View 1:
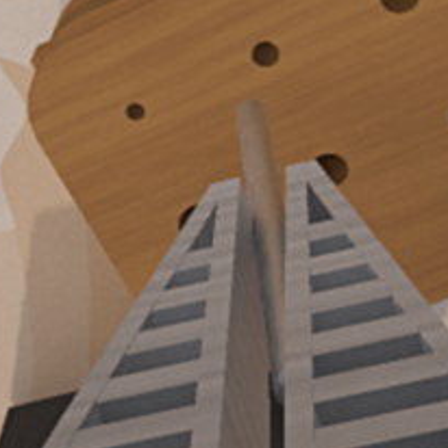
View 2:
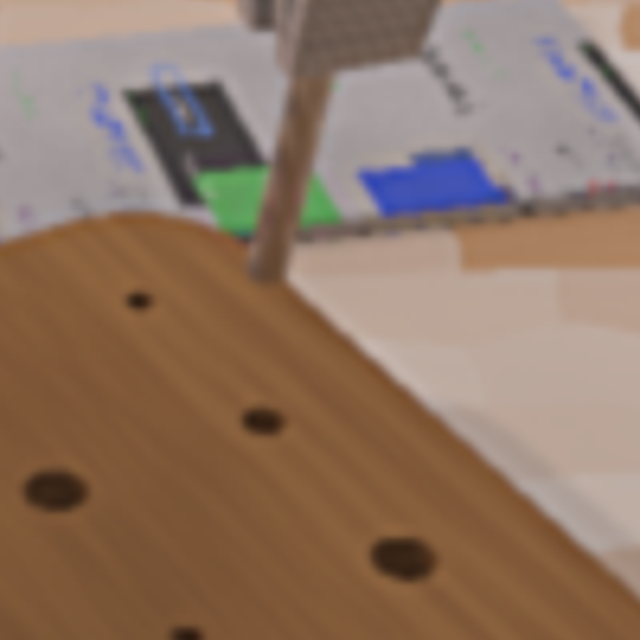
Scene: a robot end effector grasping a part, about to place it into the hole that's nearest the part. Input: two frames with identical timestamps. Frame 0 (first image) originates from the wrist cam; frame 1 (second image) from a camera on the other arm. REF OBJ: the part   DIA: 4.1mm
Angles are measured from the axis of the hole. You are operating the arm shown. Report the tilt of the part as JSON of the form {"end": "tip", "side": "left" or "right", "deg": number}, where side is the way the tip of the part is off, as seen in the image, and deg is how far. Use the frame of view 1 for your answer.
{"end": "tip", "side": "left", "deg": 5.6}
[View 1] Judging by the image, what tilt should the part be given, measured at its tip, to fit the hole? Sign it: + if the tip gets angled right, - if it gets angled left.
5.6°
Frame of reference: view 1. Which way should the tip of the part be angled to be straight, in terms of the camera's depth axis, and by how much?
Toward the camera, 7.3°
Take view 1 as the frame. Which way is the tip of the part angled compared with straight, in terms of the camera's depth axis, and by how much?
Away from the camera, 7.3°
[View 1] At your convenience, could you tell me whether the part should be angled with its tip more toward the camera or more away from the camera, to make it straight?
Toward
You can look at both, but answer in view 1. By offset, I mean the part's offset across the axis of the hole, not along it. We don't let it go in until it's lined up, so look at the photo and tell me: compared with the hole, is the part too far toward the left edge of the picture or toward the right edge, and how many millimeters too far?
Toward the left edge, 1.9 mm
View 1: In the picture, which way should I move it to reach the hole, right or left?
right
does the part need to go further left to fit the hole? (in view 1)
no
